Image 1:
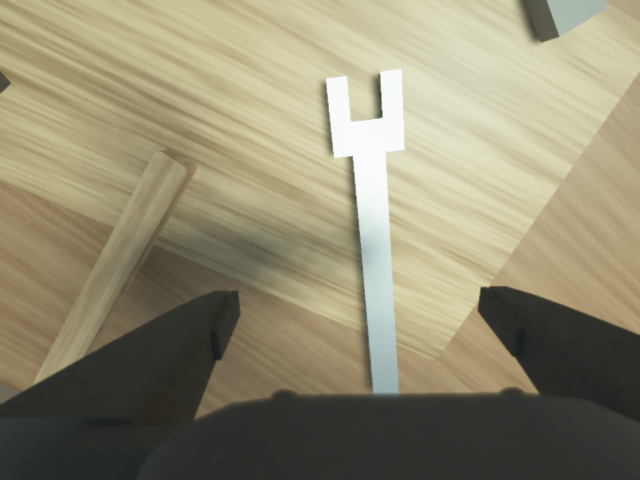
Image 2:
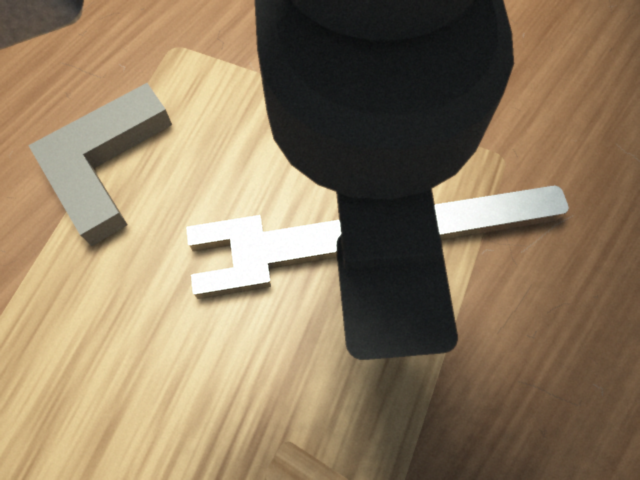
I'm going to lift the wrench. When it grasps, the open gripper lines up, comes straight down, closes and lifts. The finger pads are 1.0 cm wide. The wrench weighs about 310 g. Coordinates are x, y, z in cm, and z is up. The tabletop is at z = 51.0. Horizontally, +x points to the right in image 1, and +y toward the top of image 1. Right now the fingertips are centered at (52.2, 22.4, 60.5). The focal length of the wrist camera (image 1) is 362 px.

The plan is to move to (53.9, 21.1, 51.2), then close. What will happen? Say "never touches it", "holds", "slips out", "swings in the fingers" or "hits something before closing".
holds
